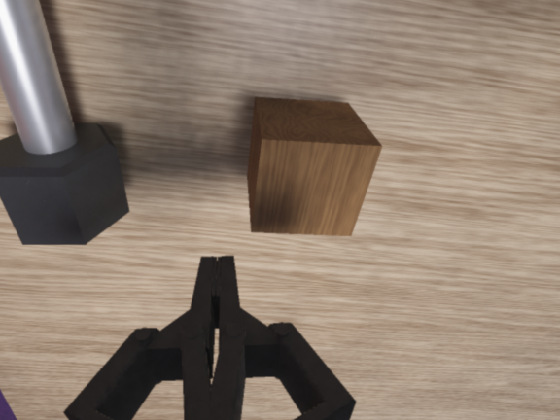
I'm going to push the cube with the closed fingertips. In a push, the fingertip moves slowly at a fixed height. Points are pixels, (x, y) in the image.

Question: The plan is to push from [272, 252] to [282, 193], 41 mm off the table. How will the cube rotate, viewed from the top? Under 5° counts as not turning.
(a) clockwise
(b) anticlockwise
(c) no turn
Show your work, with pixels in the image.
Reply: In the image, it goes mostly up.
The center of mass is at [301, 164]. Projected to the push's height, it's at [306, 180].
The push's line passes left of the center of mass.
Pushing up, left of the center of mass, turns it clockwise.
Answer: a
